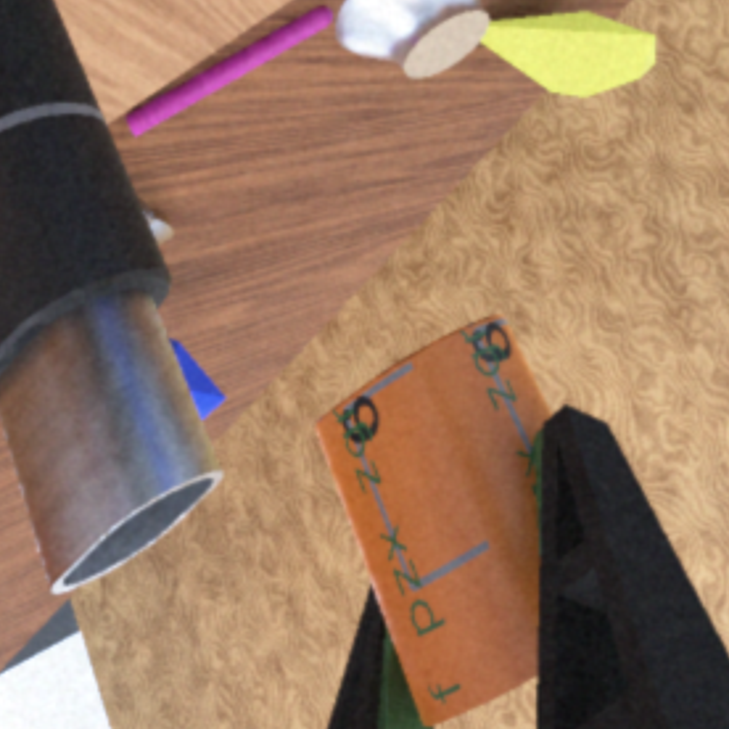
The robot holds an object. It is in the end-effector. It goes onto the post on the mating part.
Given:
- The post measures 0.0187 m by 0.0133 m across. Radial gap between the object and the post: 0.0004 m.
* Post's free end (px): [140, 531]
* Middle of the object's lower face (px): [410, 369]
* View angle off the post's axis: 79 degrees
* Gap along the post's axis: 0.23 cm
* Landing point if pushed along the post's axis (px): [399, 348]
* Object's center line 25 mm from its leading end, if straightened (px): [547, 625]
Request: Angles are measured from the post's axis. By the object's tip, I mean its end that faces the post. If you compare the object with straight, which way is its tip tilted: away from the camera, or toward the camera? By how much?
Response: Toward the camera, 5 degrees
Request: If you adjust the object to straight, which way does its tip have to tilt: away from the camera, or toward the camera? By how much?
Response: Away from the camera, 5 degrees
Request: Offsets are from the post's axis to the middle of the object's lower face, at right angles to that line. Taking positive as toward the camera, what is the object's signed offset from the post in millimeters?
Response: +5.1 mm
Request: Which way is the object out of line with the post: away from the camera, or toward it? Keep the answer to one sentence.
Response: It is out of line toward the camera.
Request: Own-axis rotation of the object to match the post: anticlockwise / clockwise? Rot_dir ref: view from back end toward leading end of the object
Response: Clockwise
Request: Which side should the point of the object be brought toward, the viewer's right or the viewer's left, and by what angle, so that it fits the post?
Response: The viewer's left, 5°
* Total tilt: 7 degrees
